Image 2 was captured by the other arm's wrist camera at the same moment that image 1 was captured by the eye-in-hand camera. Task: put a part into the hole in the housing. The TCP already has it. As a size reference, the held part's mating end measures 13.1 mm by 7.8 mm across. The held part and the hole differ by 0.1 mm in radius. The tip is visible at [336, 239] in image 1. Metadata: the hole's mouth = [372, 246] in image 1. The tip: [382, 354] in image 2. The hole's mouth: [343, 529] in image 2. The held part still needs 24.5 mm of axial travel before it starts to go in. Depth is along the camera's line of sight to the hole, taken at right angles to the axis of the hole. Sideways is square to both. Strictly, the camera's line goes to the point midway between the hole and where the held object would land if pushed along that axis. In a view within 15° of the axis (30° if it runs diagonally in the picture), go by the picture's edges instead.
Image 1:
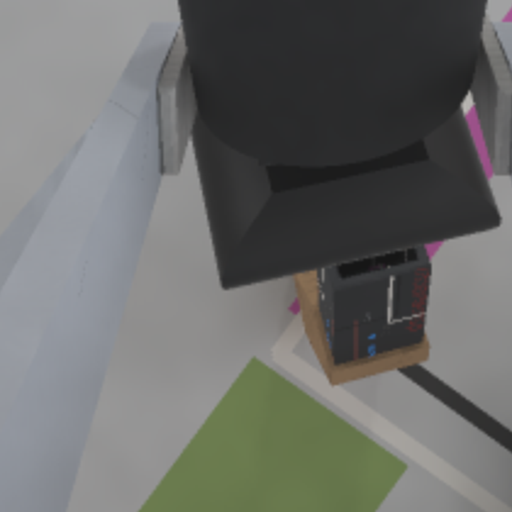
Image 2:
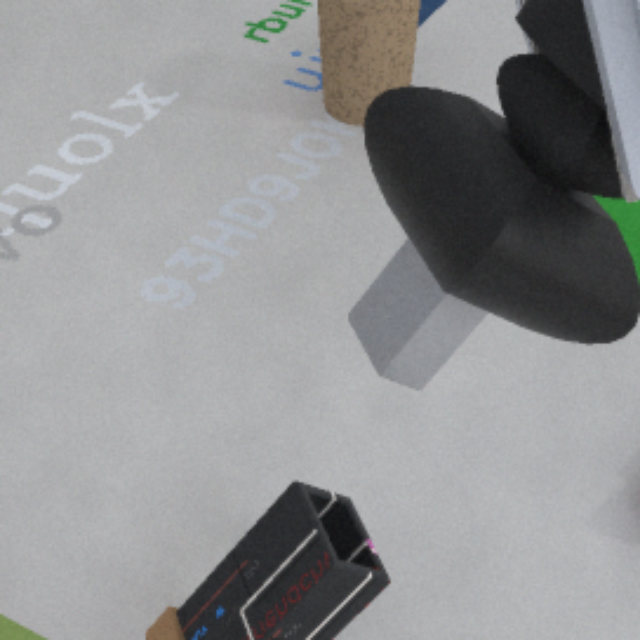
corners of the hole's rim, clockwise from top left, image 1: [328, 235], [403, 216], [418, 258], [340, 277]
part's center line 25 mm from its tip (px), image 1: [336, 156]
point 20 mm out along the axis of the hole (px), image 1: [374, 187]
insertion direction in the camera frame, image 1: [0.01, 0.61, 0.80]
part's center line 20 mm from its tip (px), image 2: [473, 243]
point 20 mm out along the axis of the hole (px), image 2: [431, 436]
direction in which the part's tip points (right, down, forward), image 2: [-0.56, 0.69, 0.46]
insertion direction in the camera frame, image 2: [-0.59, 0.68, 0.44]
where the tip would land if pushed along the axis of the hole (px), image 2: [277, 472]
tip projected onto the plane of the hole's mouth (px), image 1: [337, 309]
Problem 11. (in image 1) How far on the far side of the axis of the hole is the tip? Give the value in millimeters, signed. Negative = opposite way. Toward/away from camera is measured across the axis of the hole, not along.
-11.4
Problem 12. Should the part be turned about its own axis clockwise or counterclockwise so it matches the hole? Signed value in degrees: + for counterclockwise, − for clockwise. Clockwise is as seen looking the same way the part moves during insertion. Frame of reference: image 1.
+2
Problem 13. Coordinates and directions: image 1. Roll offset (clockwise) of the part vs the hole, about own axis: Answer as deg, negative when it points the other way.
+2
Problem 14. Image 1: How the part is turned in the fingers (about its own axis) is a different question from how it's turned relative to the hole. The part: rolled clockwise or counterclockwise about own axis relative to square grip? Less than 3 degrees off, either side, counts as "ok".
counterclockwise
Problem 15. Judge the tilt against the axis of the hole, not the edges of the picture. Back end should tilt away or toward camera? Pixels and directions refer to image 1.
away
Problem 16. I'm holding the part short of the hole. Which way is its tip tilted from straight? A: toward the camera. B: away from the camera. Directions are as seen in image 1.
B
